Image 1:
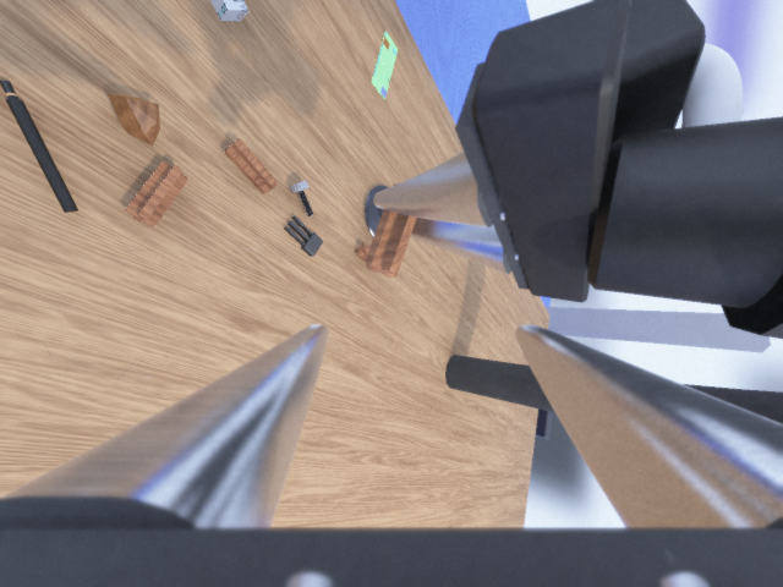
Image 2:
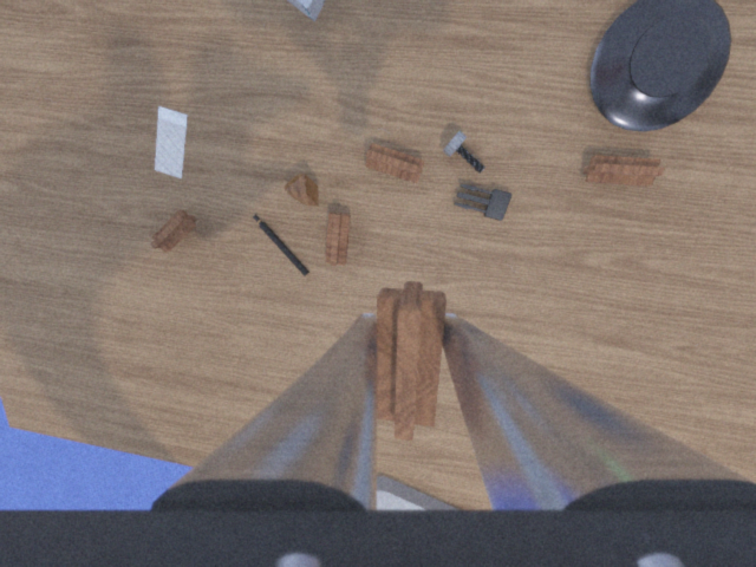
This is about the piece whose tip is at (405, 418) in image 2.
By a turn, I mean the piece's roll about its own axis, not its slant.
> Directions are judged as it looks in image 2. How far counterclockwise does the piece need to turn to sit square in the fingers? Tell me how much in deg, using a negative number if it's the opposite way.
+10
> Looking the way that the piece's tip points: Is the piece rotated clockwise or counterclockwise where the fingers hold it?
clockwise
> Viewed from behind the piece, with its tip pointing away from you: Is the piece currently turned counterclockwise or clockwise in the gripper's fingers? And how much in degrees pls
clockwise, 10 degrees
